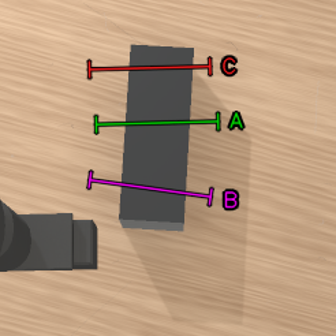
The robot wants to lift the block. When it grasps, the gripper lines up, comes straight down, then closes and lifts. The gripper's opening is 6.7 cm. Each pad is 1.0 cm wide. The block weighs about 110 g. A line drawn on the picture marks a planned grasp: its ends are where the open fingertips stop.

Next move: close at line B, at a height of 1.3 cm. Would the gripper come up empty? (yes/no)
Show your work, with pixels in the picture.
Open fingertips: [89, 179] and [210, 196]
Way in: clear.
The fingers overlap it by 2.5 cm from their tips.
Width at the pads: 3.4 cm
Once gripped, the pads press on it head-on.
Weight: about 110 g
Center of mass: [157, 139], 2.6 cm horizontally from the middle of where it's gripped
The pads can hold that.
Answer: no
